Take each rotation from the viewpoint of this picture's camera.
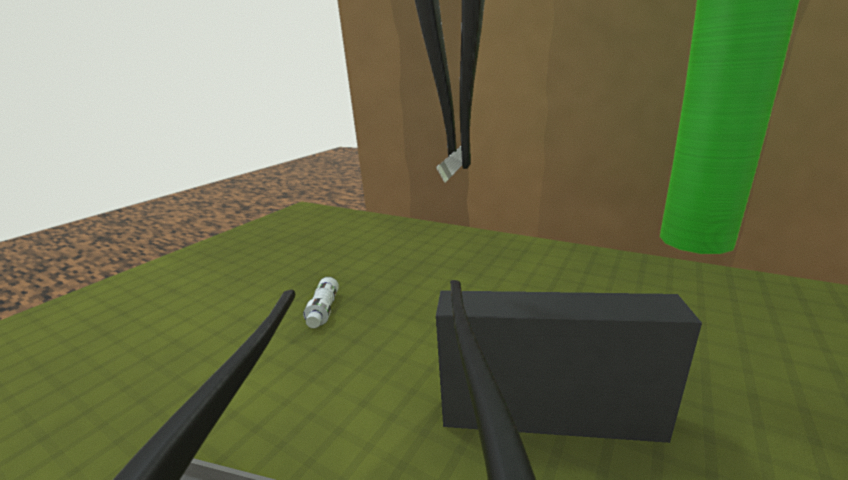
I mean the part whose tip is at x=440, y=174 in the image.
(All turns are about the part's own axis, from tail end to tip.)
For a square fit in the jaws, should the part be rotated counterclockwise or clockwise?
Clockwise

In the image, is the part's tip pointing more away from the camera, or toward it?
Toward
